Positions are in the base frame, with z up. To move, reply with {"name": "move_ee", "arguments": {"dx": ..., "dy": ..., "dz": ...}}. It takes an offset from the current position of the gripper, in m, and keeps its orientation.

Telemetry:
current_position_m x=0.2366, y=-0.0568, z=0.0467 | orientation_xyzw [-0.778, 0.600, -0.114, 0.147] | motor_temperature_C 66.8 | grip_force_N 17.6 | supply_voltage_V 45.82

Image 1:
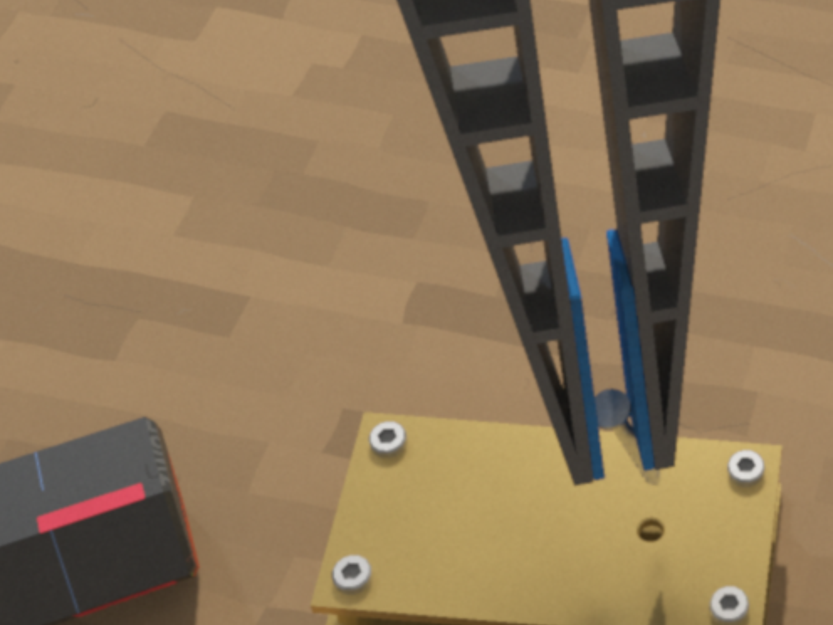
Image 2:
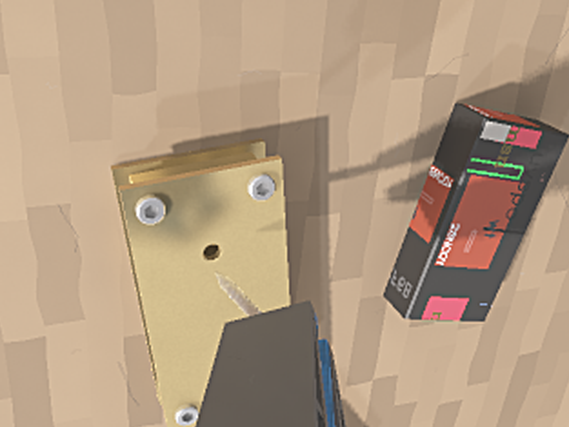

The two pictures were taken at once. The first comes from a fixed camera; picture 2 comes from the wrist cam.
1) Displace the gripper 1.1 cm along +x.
{"name": "move_ee", "arguments": {"dx": 0.0110, "dy": 0.0000, "dz": 0.0000}}
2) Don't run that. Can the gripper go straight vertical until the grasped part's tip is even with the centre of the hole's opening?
{"name": "move_ee", "arguments": {"dx": 0.0000, "dy": 0.0000, "dz": -0.0106}}
